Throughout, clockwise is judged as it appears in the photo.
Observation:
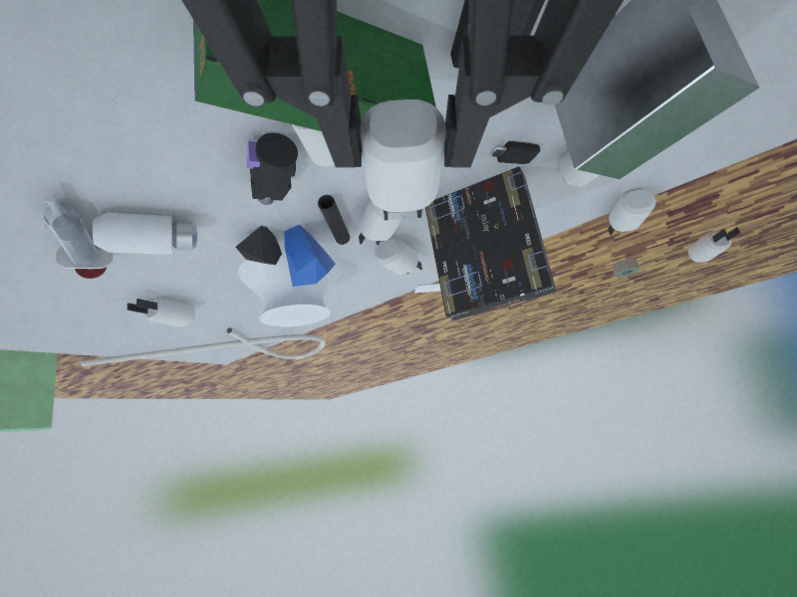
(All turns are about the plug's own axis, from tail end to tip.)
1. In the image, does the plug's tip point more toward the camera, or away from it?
Away

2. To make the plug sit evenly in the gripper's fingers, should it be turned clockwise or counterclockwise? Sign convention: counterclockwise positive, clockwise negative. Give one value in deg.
-5
